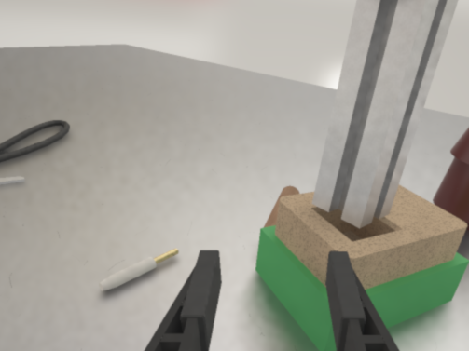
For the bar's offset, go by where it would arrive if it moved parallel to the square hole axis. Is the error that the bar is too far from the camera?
Yes

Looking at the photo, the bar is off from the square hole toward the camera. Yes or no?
No

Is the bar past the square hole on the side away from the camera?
Yes

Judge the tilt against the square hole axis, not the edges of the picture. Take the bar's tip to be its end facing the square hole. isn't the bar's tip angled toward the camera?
yes

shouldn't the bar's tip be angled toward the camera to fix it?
no

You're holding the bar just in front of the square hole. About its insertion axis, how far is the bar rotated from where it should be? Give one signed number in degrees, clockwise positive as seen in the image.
-15.7°

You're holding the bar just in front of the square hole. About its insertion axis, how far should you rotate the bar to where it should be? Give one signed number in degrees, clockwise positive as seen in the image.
+15.7°

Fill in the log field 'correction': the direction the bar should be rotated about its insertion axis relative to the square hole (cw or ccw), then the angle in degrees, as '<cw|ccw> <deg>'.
cw 15.7

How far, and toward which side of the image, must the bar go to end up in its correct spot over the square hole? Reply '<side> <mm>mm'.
right 3.8mm

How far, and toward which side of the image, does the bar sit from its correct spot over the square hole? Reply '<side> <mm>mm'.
left 3.8mm

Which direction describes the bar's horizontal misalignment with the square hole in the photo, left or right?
Left
